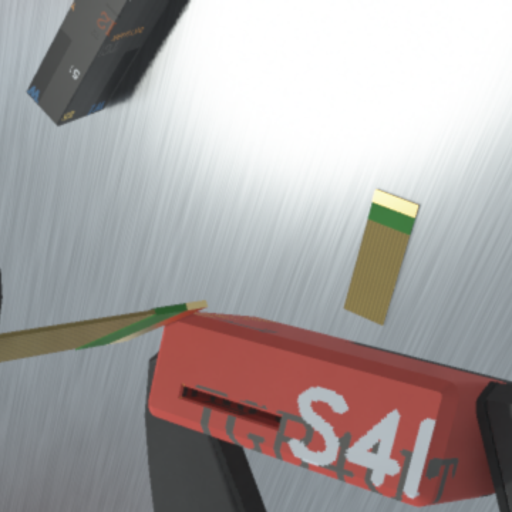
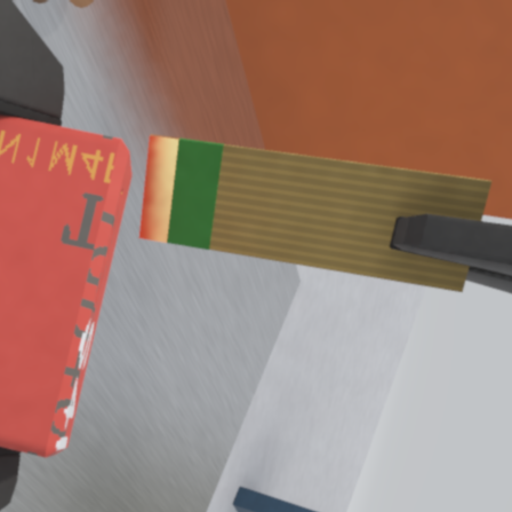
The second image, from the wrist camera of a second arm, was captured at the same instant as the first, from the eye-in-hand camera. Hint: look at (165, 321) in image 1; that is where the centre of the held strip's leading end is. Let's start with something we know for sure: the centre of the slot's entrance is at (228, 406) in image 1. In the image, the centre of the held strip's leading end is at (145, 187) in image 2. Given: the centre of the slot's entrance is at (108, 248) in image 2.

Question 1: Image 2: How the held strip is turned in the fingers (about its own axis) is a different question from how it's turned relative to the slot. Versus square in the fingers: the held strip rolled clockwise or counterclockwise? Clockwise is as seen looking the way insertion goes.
counterclockwise

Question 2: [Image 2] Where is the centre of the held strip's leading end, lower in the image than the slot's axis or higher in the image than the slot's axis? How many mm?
9 mm higher

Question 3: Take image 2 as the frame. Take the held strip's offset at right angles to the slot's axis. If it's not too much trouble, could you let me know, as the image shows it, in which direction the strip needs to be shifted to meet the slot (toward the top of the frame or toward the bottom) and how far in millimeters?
Toward the bottom of the frame, 9 mm

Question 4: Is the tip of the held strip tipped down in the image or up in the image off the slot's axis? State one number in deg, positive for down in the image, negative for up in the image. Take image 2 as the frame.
+3

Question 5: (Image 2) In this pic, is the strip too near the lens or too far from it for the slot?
Too far

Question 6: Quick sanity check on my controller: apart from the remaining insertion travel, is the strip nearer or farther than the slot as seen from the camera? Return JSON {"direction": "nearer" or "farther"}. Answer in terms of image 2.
{"direction": "farther"}

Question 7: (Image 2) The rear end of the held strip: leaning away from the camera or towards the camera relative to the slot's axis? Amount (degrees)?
9 degrees towards

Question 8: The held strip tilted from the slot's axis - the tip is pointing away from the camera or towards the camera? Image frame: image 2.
away

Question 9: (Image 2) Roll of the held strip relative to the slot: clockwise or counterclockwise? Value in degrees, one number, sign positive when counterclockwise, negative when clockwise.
+30
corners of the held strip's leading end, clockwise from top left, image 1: (125, 334), (205, 299), (208, 306), (127, 341)
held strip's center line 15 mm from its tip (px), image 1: (85, 334)
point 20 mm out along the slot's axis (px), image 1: (128, 407)
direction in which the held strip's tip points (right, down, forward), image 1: [0.72, -0.17, 0.67]
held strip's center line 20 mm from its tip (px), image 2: (291, 209)
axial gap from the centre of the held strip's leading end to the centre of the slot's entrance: 2 mm
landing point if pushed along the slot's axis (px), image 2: (130, 184)
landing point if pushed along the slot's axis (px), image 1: (175, 321)

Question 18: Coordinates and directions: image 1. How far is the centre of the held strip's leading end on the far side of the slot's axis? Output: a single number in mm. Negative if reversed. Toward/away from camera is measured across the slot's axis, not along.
+9
